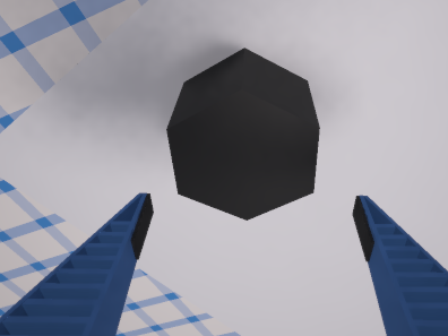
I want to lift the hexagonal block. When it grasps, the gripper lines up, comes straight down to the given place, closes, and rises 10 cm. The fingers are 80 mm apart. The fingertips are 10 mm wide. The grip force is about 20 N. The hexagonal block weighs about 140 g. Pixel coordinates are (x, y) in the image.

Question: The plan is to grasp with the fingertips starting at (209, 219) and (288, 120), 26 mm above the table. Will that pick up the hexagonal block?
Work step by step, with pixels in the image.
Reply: Way in: a finger hits the hexagonal block at (302, 146).
Answer: No
